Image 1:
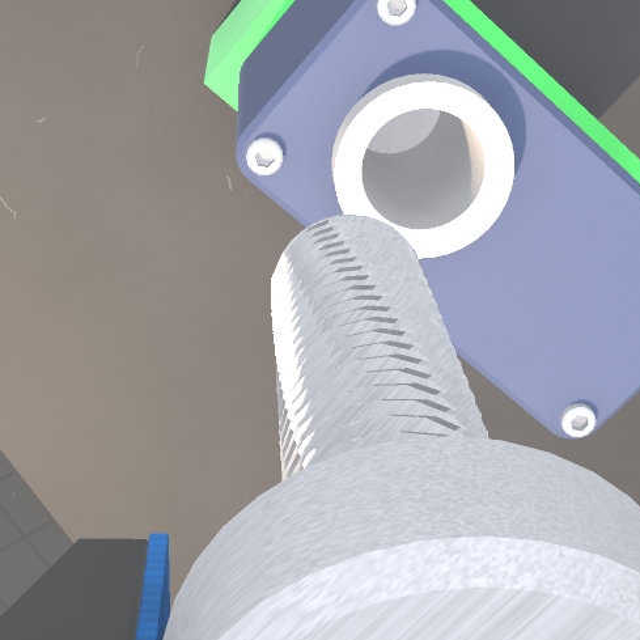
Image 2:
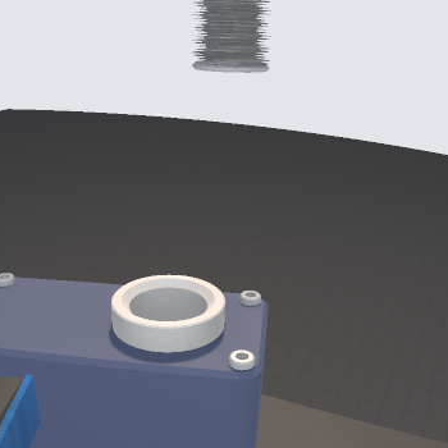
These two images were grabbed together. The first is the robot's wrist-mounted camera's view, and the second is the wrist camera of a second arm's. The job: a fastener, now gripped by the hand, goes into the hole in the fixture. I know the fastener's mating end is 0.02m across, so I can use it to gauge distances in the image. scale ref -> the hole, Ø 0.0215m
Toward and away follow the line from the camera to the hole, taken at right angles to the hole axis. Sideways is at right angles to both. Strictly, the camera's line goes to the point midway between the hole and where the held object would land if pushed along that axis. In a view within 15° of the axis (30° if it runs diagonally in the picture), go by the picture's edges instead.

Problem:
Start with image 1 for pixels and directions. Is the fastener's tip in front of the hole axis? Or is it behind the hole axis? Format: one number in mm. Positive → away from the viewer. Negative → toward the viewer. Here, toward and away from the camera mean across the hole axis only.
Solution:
-7.2
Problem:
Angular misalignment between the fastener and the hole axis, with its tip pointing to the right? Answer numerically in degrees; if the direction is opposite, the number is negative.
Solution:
0
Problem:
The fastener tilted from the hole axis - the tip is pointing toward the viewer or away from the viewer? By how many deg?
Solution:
0 degrees
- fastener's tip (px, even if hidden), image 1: (347, 285)
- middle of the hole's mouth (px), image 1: (424, 173)
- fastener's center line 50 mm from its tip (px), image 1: (385, 465)
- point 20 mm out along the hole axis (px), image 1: (440, 205)
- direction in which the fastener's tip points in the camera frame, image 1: [0.00, -0.40, 0.92]
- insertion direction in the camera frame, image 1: [0.00, -0.40, 0.92]
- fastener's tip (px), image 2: (230, 69)
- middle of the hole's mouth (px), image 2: (168, 298)
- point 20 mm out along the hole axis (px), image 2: (167, 229)
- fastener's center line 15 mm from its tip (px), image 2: (232, 11)
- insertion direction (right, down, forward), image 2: [-0.02, 0.88, 0.47]
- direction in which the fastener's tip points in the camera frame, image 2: [-0.02, 0.88, 0.48]
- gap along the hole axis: 60.4 mm
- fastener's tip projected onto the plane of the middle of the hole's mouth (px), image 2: (223, 285)
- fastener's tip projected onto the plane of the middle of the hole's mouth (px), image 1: (322, 167)
